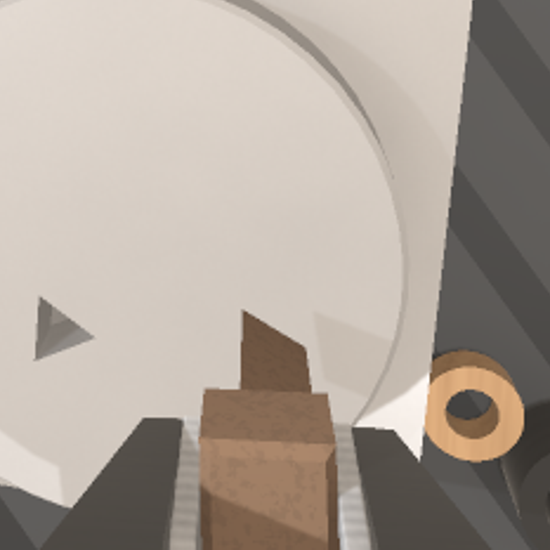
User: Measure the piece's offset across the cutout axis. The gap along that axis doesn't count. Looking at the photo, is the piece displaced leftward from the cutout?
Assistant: No
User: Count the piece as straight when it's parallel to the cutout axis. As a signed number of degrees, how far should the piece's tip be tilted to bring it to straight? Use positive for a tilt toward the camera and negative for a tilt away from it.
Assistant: +8°
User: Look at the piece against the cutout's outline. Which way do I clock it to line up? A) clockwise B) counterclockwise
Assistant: A
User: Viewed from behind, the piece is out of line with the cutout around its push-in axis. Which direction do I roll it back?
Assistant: Clockwise
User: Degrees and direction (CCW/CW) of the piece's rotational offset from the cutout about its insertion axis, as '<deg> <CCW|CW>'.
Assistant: 7 CCW
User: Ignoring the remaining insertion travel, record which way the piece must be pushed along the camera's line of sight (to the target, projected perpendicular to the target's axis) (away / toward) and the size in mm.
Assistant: Away, 12 mm
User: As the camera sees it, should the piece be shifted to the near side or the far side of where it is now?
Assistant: the far side
